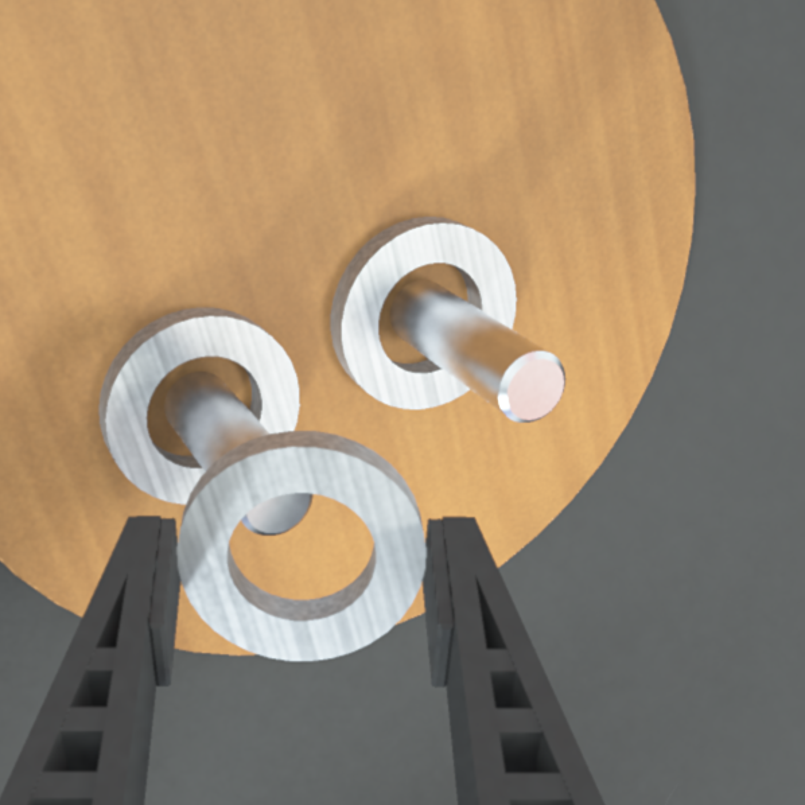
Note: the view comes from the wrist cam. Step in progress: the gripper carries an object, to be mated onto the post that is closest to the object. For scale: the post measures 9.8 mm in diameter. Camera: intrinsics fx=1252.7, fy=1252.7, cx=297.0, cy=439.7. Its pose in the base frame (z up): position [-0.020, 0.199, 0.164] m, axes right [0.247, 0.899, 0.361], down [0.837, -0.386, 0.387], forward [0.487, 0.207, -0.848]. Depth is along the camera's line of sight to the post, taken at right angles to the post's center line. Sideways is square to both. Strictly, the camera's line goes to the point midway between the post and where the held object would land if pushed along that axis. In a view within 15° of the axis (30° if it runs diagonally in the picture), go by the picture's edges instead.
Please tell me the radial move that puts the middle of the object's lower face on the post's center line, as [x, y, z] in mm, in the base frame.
[-2.0, -0.1, 0.0]
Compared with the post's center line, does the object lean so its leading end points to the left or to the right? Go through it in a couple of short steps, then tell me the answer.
Leading end at (301, 538)
10 mm back along its center line: (301, 584)
If it were straight, that would be at (334, 579)
The difference has a component of 28.6 px to the left
At about 9.02 px/mm, that's 28.6 / 9.02 = 3.2 mm
Its tail end leans asin(3.2 / 10) = 19° that way, so its leading end points to the right
So: right
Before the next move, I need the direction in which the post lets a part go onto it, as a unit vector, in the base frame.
[0.00, 0.00, -1.00]
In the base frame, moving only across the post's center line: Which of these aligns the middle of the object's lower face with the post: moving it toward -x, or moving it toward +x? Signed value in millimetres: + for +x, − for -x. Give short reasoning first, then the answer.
Move to the right ≈ 0.5 mm, along [-0.31, 0.95, 0.00]
Move further from the camera ≈ -1.9 mm, along [0.95, 0.31, 0.00]
x: 0.5 × -0.31 + -1.9 × 0.95 = -2.0 mm
So: -2.0
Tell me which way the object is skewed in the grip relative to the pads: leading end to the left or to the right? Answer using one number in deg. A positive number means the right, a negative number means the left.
0
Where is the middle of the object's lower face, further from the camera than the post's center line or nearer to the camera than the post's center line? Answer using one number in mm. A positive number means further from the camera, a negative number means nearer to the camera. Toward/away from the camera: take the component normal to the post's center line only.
1.9
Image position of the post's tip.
(278, 502)
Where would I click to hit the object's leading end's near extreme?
(236, 445)
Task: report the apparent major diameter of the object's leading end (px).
241
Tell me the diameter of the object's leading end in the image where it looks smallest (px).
208
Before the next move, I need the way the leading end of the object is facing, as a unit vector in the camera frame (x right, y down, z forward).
[0.00, -0.44, 0.90]
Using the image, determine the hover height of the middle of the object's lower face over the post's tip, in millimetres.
6.2
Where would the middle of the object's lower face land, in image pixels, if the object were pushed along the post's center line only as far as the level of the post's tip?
(283, 515)
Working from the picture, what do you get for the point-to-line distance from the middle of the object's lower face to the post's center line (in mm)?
2.0
